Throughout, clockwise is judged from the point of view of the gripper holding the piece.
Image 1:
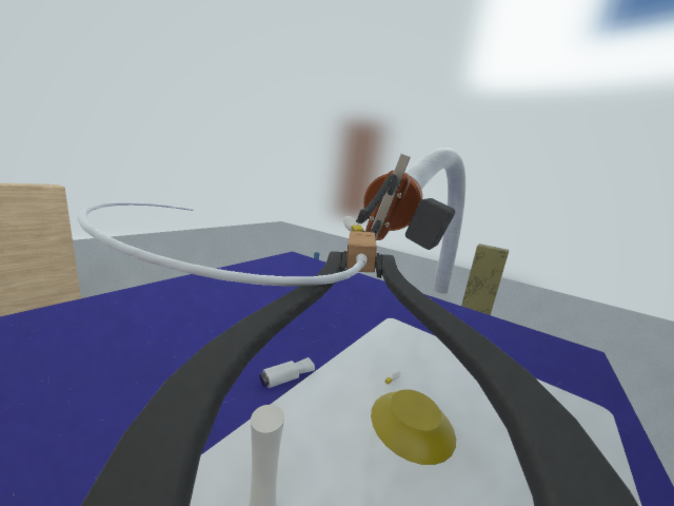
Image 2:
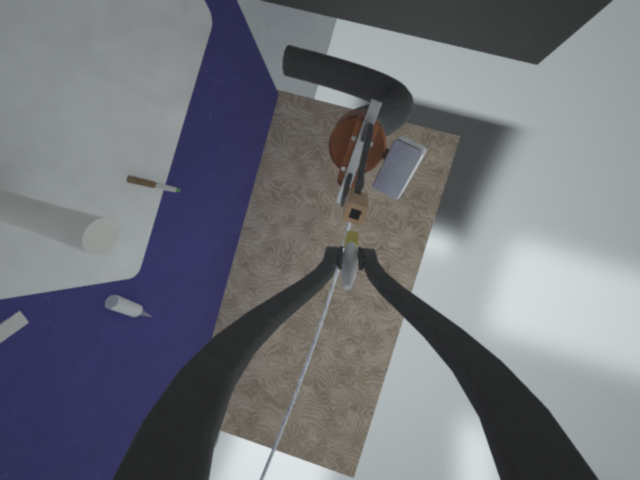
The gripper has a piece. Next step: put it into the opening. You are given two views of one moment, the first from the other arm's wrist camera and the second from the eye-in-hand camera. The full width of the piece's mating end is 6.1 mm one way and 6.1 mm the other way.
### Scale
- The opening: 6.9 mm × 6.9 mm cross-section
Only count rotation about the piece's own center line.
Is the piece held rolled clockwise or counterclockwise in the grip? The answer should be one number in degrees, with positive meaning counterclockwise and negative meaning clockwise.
-15
